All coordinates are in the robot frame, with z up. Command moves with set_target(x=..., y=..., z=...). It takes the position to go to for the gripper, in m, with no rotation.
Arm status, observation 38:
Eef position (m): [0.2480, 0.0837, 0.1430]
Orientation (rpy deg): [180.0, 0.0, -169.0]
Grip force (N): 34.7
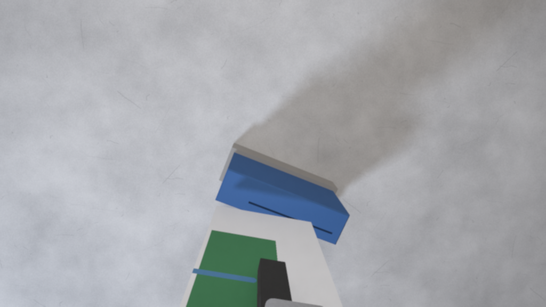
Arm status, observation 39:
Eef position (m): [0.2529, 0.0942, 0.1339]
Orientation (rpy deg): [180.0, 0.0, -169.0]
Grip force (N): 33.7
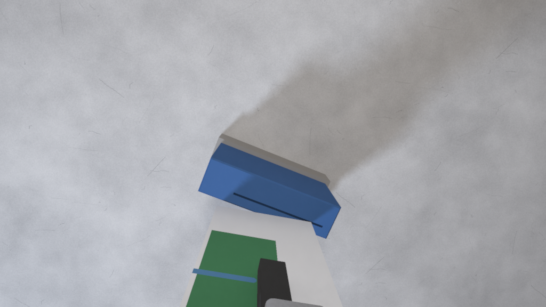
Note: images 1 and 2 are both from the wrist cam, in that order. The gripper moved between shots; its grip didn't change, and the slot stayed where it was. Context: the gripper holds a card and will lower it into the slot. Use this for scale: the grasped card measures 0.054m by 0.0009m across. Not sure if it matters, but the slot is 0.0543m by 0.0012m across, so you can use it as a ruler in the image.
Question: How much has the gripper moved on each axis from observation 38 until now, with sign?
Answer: [0.0049, 0.0105, -0.0091]
